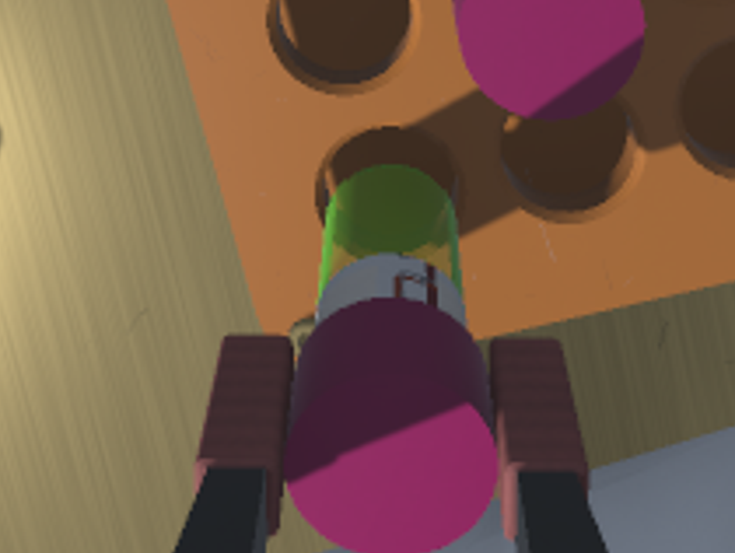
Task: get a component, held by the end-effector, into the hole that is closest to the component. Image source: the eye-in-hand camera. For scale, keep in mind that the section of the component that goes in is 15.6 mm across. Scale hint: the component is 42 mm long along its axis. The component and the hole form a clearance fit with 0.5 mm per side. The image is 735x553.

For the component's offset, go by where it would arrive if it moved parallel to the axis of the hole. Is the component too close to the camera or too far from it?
Too far

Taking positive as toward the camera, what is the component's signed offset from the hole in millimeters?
-1.8 mm

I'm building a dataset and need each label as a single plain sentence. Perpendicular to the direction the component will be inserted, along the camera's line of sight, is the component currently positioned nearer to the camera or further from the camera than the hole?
It is positioned further from the camera.

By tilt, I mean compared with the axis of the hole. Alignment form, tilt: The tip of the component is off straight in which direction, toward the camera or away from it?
The tip is off straight by 5° toward the camera.
